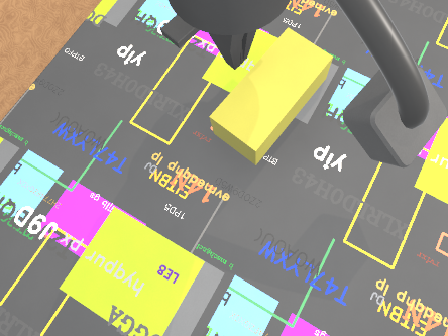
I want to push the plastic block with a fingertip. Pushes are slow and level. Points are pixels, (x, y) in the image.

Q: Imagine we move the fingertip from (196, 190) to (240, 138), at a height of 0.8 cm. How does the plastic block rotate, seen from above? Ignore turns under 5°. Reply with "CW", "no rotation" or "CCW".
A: no rotation
